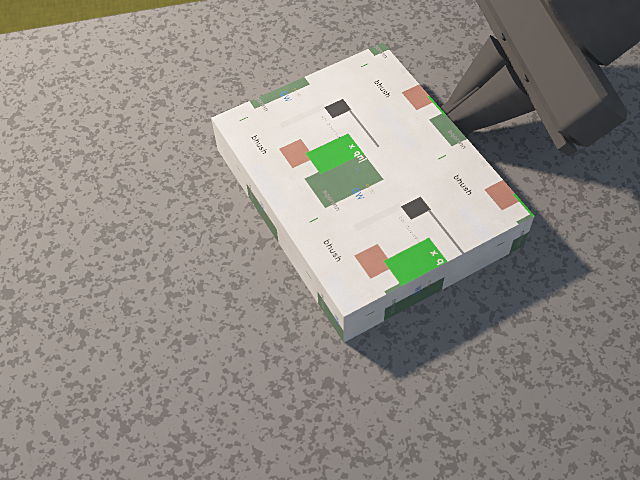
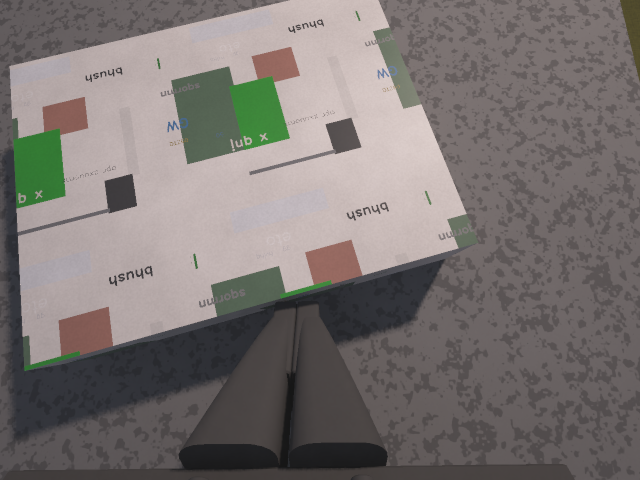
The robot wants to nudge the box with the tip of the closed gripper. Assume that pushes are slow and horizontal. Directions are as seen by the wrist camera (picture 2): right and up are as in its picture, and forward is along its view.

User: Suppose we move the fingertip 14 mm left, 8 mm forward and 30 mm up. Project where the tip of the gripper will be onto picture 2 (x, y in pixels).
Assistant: (263, 240)

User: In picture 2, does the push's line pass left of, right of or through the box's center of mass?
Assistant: Through it

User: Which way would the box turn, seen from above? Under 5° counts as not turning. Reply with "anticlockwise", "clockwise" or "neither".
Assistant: neither

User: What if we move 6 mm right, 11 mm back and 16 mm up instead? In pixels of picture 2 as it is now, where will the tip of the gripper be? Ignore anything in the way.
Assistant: (314, 281)
